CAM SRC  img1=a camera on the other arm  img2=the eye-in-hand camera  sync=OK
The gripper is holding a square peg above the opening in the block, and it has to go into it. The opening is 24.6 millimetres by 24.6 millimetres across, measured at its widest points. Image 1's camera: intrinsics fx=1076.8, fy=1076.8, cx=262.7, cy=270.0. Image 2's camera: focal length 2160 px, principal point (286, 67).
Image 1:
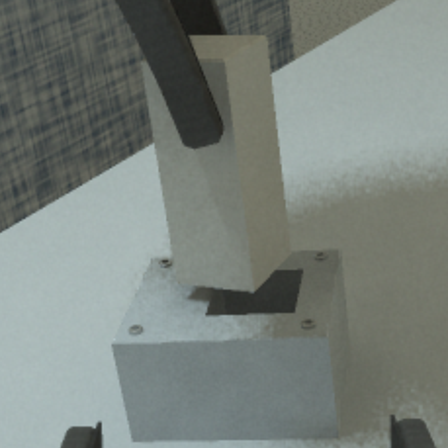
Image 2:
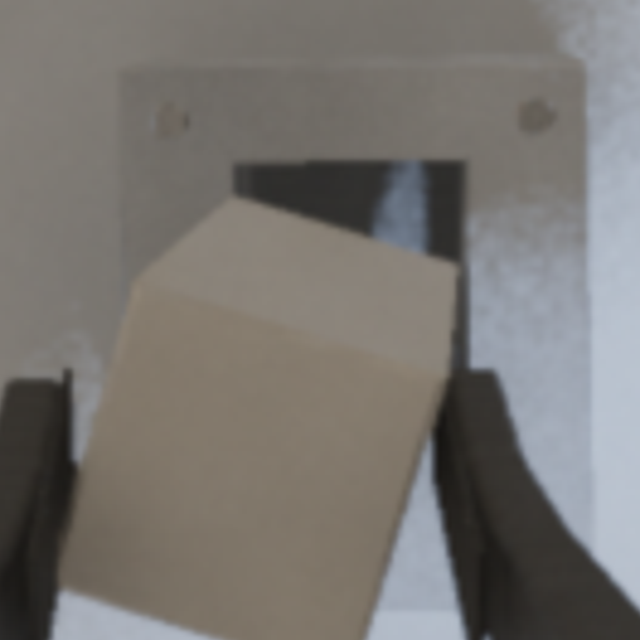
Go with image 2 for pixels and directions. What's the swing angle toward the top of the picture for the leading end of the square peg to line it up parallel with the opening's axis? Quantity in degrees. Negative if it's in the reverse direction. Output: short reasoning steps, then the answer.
Leading end at (311, 341)
50 mm back along its center line: (262, 444)
If it were straight, that would be at (289, 444)
The difference has a component of 0.7 px toward the bottom of the picture
At about 12.47 px/mm, that's 0.7 / 12.47 = 0.1 mm
Its tail end leans asin(0.1 / 50) = 0° that way
So: 0

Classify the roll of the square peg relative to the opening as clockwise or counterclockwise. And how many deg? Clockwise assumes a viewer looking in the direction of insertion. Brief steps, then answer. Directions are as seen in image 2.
Across its leading end, its midline runs from (207, 308) to (417, 373)
Matched to the opening, that would run from (202, 341) to (422, 340)
So it's rolled about 18° clockwise
So: 18° clockwise

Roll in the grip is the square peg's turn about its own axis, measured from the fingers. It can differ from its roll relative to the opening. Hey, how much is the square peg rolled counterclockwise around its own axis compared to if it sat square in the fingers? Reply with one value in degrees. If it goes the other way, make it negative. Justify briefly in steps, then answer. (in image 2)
Across its leading end, its midline runs from (207, 308) to (417, 373)
Square in the fingers, that would run from (202, 341) to (422, 340)
So it's rolled about 18° clockwise
So: -18

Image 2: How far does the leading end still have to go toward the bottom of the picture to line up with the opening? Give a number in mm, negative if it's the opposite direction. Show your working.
Leading end at (311, 341), opening at (351, 277)
Gap along the axis ≈ 4.8 mm
Pushed straight in, it lands at (313, 333)
Its miss has a component of 56.1 px toward the bottom of the picture
Scale that way ≈ 9.49 px/mm
Offset = 56.1 / 9.49 = 5.9 mm
So: -5.9

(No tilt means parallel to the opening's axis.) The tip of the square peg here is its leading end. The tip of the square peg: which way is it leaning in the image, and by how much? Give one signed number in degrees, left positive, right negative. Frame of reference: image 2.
-2°

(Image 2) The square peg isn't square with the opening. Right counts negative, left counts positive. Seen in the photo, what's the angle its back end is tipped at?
2°
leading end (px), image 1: (235, 270)
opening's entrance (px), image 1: (255, 291)
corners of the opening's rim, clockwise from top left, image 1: (219, 272), (303, 269), (294, 312), (204, 315)
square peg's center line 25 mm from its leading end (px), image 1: (223, 187)
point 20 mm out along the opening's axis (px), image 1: (246, 227)
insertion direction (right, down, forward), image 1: [0.12, 0.88, 0.46]
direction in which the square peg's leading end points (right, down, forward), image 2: [0.09, -0.04, 1.00]
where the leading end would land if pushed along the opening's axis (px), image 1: (237, 285)
